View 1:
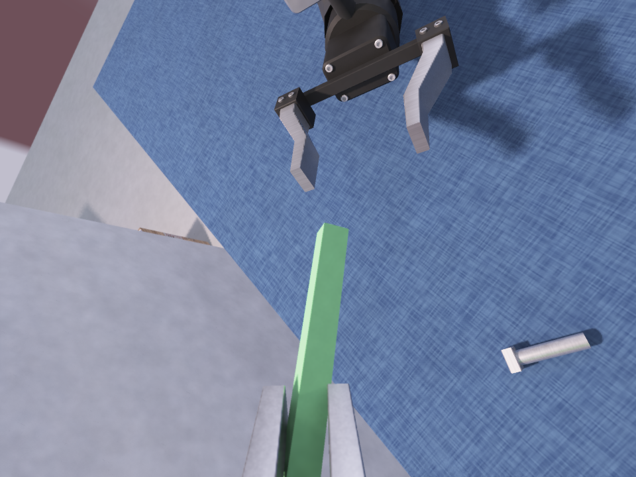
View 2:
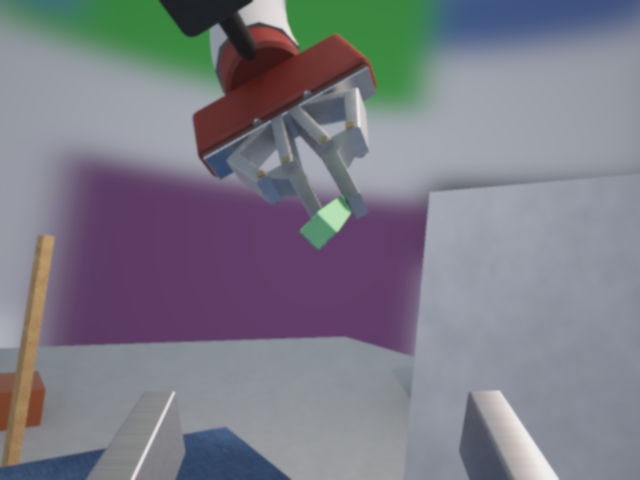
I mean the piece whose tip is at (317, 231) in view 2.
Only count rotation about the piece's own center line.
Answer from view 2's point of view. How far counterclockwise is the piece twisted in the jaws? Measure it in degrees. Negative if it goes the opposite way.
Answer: 17.3

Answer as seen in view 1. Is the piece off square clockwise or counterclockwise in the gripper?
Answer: Clockwise

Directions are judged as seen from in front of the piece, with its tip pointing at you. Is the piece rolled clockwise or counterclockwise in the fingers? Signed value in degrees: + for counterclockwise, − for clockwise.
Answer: 17.3

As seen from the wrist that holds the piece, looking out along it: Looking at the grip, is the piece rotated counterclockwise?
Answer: No
